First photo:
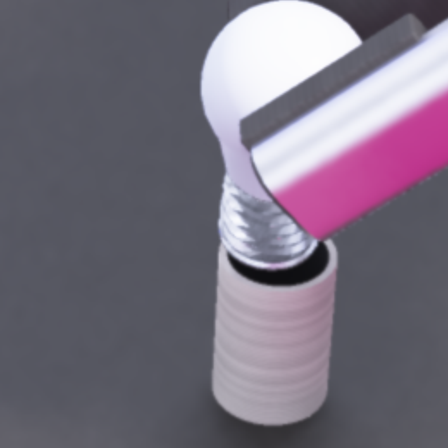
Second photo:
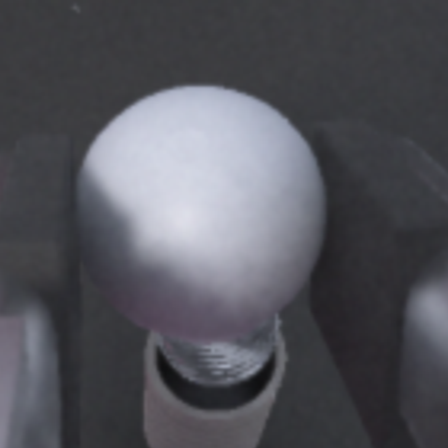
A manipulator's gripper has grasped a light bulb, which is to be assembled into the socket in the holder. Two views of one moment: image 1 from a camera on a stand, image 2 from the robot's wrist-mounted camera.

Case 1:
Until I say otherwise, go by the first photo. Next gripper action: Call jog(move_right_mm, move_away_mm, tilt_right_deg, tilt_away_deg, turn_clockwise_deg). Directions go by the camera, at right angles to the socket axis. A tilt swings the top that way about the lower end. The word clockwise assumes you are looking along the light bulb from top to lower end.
jog(1.9, 0.0, -3, 8, 0)
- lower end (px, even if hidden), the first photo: (267, 236)
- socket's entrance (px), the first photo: (278, 254)
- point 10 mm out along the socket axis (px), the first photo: (281, 207)
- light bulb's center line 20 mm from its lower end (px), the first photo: (278, 151)
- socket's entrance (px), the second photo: (216, 354)
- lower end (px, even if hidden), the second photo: (218, 331)
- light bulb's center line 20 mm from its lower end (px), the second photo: (209, 271)
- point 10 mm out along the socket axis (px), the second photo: (221, 325)
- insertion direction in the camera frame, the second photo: [0.04, 0.64, 0.76]
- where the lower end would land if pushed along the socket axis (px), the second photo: (216, 342)
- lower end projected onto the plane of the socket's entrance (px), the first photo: (266, 253)
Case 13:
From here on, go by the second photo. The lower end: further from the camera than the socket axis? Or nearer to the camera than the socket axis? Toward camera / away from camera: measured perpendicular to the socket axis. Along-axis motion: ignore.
further
